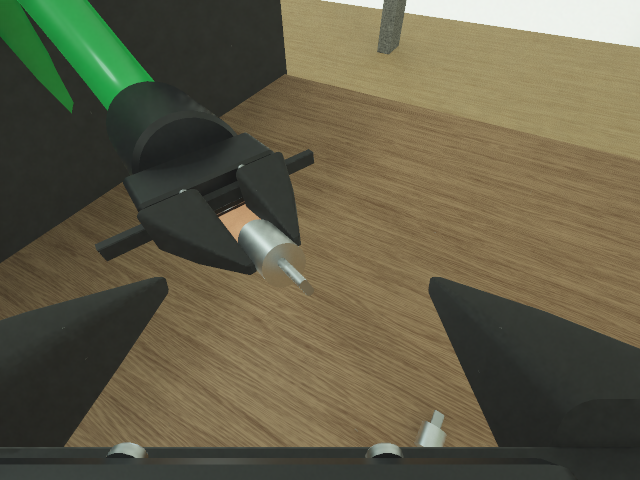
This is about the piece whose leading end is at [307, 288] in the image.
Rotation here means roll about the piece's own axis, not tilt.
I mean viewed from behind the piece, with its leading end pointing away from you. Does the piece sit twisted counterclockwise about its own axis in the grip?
No

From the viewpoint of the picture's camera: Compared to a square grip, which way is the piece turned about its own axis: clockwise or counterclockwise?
Counterclockwise
